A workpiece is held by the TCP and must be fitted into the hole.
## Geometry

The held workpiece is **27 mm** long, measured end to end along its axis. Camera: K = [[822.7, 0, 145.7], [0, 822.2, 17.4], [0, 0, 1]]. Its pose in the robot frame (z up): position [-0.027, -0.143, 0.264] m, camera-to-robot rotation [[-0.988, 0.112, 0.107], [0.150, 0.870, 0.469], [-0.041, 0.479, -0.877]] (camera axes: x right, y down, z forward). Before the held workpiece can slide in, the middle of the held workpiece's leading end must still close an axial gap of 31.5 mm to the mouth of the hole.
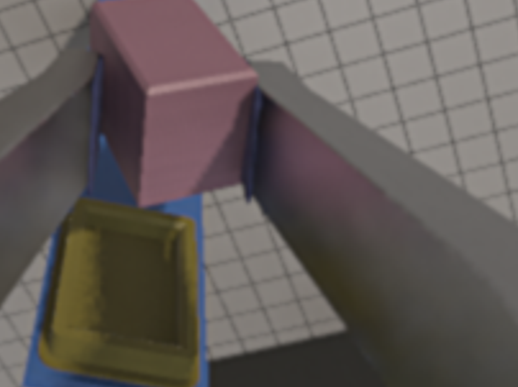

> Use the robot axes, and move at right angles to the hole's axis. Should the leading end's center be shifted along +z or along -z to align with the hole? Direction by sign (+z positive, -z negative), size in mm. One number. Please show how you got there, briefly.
Move right ≈ 0.9 mm, along [-0.93, 0.34, 0.14]
Move farther from the camera ≈ -3.6 mm, along [-0.13, 0.05, -0.99]
z: 0.9 × 0.14 + -3.6 × -0.99 = 3.7 mm
=> +3.7
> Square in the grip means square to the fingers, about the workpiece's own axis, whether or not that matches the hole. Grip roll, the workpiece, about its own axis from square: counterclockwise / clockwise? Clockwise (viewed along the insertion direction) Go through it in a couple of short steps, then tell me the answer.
Across its leading end, its midline runs from [115, 155] to [203, 138]
Square in the fingers, that would run from [113, 143] to [207, 149]
So it's rolled about 22° counterclockwise
=> counterclockwise
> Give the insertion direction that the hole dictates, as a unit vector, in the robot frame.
[0.35, 0.94, 0.00]
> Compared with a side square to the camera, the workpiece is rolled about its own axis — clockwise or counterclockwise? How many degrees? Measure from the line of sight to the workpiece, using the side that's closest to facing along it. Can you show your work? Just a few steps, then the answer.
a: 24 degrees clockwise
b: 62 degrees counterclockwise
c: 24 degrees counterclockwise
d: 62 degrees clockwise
Across its leading end, its midline runs from [115, 155] to [203, 138]
Square to the camera, that would run from [113, 142] to [207, 150]
So it's rolled about 24° counterclockwise
=> c
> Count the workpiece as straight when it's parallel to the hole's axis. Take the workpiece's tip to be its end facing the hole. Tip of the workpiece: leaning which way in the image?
Right
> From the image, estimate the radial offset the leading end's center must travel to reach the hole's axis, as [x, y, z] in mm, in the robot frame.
[-0.3, 0.1, 3.7]
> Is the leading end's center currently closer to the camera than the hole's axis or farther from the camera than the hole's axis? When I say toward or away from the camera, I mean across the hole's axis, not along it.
farther
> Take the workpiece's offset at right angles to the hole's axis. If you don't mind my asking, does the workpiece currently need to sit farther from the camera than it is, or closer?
closer
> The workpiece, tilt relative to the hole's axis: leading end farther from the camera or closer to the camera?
farther
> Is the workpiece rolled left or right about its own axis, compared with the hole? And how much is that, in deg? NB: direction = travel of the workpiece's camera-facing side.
right, 23 degrees
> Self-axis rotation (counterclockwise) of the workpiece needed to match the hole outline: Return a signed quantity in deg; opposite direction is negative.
-23
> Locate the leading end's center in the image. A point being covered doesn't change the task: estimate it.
[160, 146]
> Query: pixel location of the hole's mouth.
[131, 270]
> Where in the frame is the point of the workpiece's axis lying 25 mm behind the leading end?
[168, 43]
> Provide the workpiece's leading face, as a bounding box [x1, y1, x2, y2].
[92, 96, 235, 206]
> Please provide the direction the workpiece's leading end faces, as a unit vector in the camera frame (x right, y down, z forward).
[-0.06, 0.86, 0.50]
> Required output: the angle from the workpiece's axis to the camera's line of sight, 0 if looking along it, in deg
51 degrees
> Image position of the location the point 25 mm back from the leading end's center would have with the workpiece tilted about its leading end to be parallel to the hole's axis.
[188, 43]
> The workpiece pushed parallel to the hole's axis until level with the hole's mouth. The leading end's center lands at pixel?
[130, 257]
